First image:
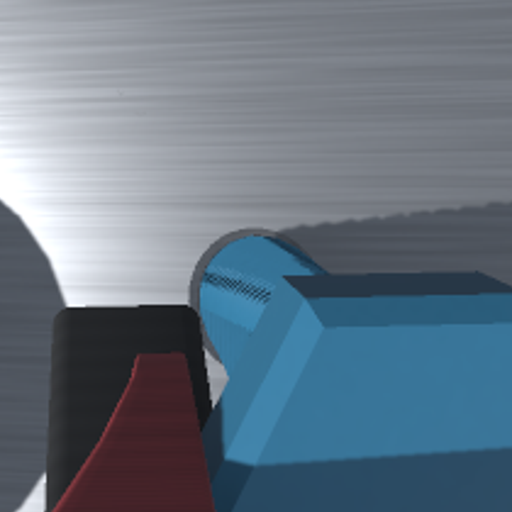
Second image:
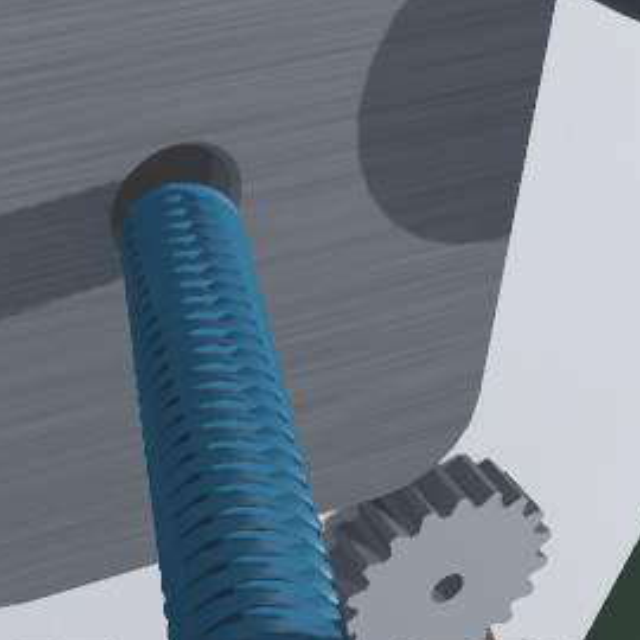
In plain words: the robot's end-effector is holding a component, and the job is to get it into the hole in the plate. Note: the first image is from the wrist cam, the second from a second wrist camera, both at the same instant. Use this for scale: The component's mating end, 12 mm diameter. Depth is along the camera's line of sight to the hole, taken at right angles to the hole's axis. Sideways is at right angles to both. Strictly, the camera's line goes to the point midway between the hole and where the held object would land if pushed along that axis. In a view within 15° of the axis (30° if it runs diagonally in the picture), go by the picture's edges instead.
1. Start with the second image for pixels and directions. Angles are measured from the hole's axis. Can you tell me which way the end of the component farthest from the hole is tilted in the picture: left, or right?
Left

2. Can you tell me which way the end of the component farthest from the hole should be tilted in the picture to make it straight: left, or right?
Right

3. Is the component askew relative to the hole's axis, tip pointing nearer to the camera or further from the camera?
further

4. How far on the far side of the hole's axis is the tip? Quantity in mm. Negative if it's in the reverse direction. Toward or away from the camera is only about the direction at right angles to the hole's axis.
0.0

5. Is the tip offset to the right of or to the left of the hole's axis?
left
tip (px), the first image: [259, 297]
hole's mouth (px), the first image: [257, 301]
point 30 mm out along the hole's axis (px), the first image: [165, 339]
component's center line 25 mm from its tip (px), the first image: [290, 335]
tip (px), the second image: [181, 231]
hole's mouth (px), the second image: [176, 205]
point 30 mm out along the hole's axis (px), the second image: [338, 396]
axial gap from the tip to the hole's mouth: 3.2 mm
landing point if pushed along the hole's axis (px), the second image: [166, 214]
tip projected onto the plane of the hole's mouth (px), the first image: [267, 294]

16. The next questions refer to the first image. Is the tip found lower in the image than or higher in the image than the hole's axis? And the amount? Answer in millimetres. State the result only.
0.3 mm higher

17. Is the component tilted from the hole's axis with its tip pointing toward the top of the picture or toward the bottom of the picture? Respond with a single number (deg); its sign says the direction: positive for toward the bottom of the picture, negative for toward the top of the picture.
-8

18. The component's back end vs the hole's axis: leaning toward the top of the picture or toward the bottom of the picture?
down
